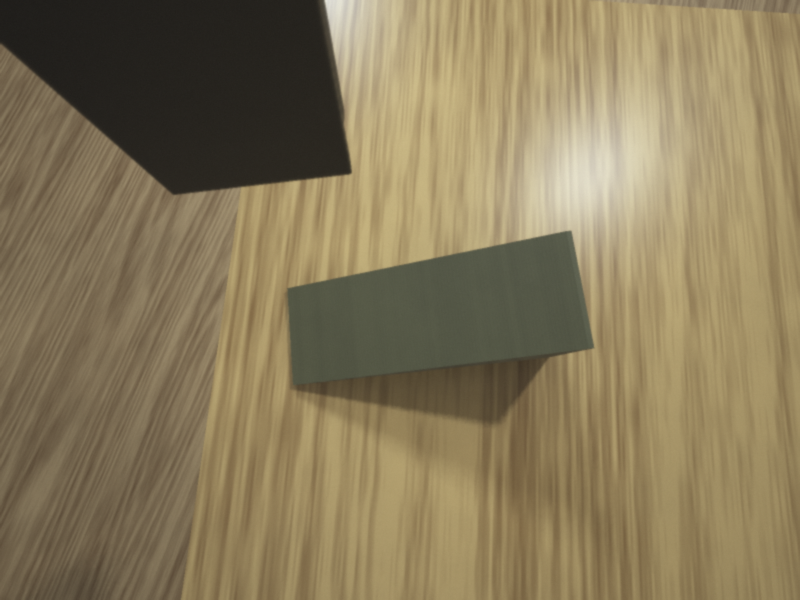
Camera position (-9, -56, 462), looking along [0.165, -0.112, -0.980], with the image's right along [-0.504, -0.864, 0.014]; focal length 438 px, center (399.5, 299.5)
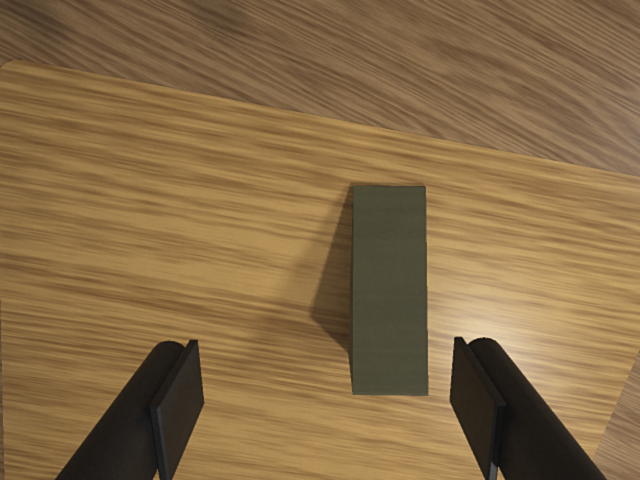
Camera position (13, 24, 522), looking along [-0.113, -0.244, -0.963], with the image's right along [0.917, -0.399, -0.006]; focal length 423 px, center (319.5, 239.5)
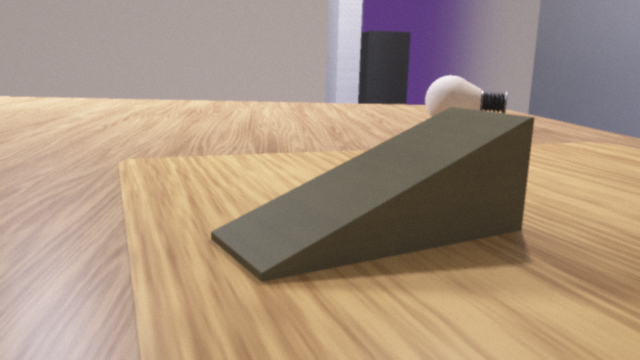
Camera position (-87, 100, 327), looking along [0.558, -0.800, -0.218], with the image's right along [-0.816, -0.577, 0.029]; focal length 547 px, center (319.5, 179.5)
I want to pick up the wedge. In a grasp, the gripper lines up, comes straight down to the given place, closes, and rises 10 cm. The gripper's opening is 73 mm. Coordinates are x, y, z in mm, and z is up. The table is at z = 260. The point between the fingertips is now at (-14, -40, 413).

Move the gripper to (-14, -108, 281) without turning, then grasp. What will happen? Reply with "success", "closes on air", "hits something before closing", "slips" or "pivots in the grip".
success

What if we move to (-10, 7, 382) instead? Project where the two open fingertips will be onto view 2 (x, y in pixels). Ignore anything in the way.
(170, 202) and (388, 199)

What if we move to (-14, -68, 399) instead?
(251, 414) and (465, 412)

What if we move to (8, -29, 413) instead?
(251, 311) and (512, 308)
